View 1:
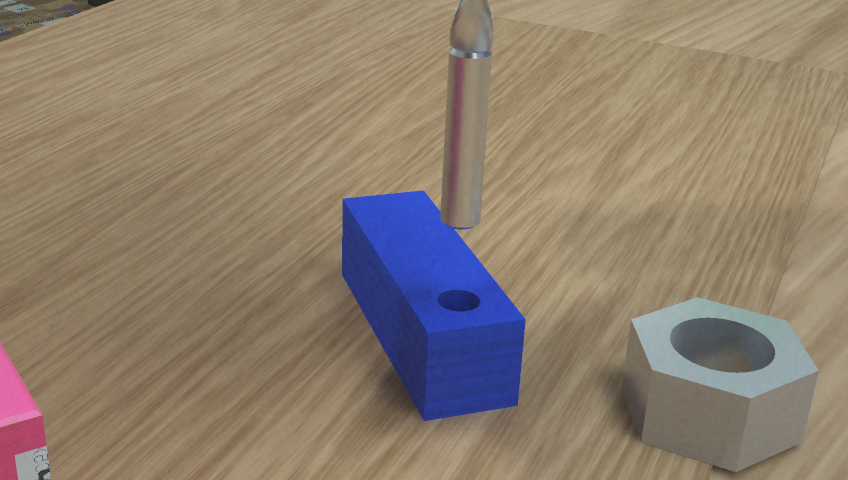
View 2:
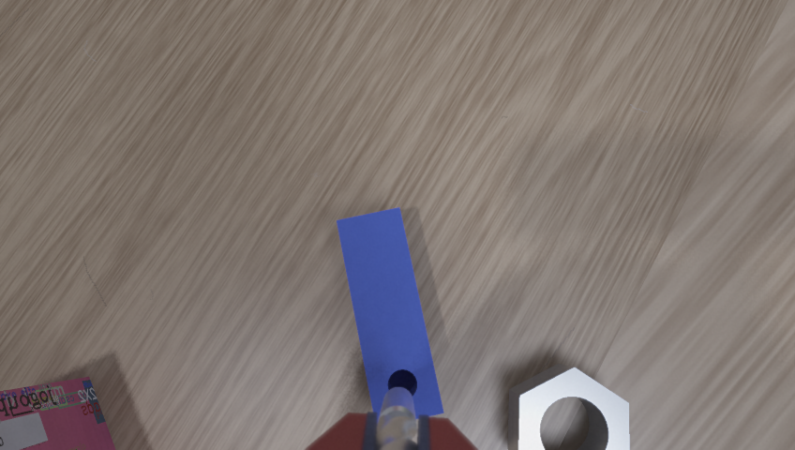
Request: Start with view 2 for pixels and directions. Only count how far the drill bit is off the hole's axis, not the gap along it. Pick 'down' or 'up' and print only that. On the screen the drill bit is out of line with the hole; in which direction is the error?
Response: down
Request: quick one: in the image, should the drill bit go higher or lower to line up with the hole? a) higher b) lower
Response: a
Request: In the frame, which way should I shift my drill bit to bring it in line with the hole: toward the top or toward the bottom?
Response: top
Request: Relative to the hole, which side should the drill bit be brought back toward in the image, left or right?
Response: Right
